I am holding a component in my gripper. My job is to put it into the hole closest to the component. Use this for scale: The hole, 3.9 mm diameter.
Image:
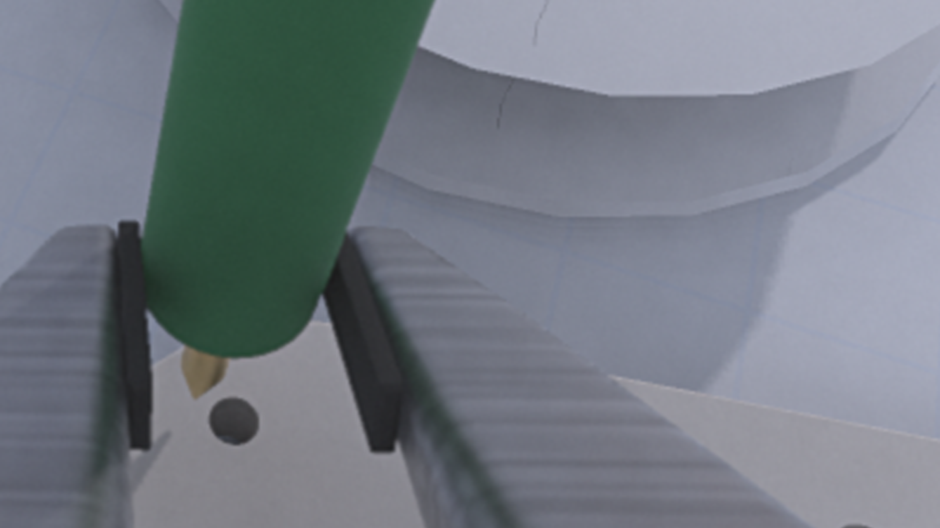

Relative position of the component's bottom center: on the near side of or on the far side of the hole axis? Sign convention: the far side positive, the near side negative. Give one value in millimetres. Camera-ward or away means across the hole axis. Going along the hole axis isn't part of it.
1
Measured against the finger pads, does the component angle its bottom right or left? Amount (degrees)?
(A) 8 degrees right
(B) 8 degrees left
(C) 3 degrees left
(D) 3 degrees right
C
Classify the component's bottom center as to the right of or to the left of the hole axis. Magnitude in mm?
Left, 3 mm
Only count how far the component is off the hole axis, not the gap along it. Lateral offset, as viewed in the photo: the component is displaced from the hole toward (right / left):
Left
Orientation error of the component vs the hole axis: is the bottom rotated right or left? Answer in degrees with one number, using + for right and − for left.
-2
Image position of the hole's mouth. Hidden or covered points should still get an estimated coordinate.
(234, 420)
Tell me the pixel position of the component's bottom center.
(195, 396)
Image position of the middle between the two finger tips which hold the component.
(229, 250)
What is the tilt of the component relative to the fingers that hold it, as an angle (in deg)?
61 degrees
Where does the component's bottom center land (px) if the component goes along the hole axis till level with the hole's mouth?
(193, 404)
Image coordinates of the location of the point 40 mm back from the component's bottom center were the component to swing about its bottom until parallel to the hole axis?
(252, 90)
